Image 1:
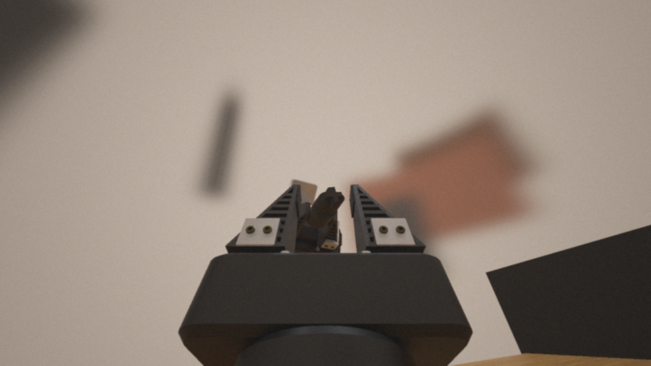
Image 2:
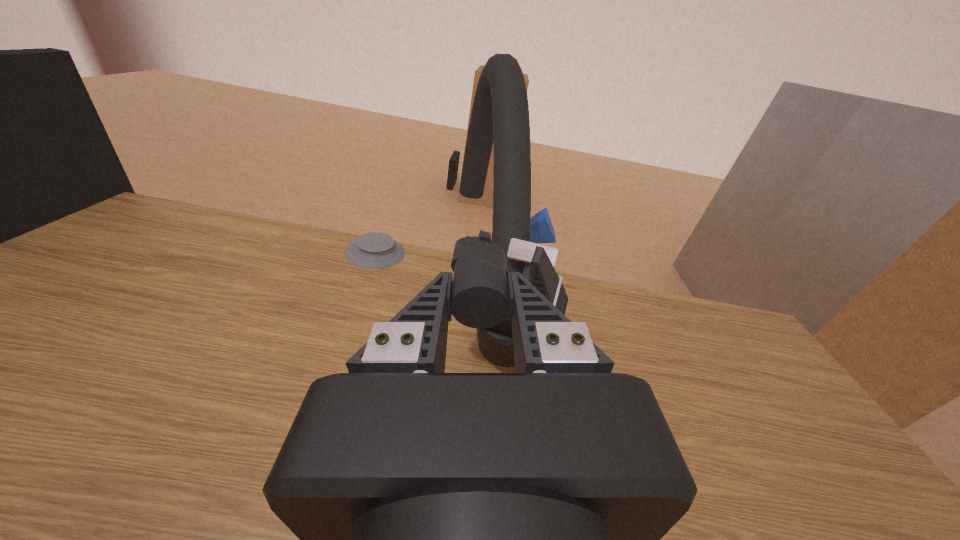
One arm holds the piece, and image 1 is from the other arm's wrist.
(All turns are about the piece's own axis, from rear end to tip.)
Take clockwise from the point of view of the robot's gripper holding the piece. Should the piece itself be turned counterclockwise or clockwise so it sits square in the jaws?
Counterclockwise
